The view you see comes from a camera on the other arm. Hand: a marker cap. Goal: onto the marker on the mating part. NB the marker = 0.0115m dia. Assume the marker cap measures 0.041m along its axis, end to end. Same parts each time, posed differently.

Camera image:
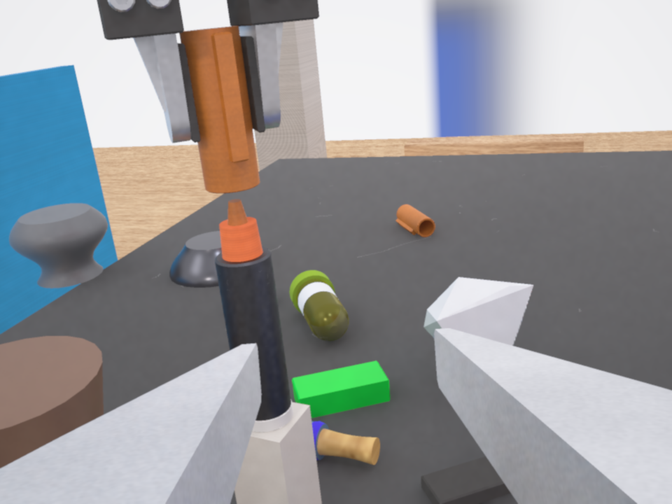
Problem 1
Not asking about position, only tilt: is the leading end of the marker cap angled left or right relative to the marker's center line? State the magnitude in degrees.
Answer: 0°

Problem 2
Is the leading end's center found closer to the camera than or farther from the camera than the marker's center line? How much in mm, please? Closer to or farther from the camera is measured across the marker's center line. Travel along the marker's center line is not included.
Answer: 0.0 mm
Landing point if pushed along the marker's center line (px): x=235, y=200

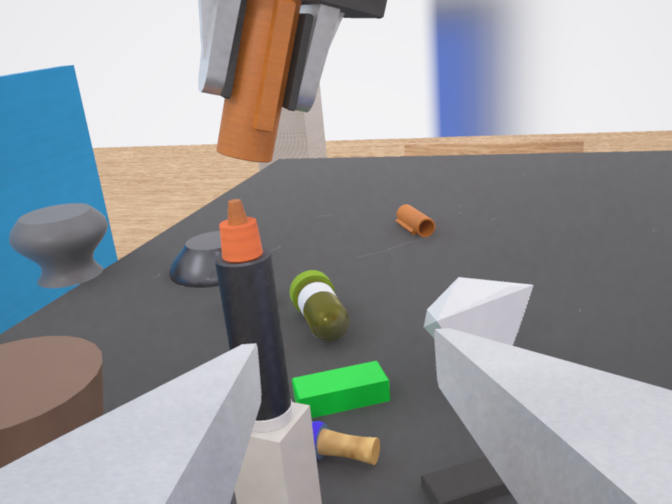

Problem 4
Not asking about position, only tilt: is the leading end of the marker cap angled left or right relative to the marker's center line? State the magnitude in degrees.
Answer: Left, 18°

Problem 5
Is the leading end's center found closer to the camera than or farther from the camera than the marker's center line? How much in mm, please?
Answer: Closer, 3.0 mm
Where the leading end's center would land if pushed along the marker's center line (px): x=250, y=201

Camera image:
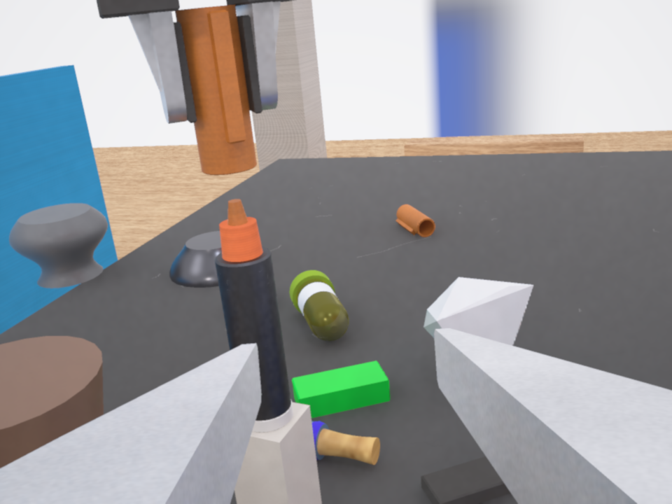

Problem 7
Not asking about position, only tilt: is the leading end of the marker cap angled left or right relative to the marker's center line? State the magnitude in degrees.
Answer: 0°

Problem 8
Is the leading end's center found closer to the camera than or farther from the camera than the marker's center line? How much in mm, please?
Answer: 0.0 mm
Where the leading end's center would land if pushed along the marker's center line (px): x=234, y=200
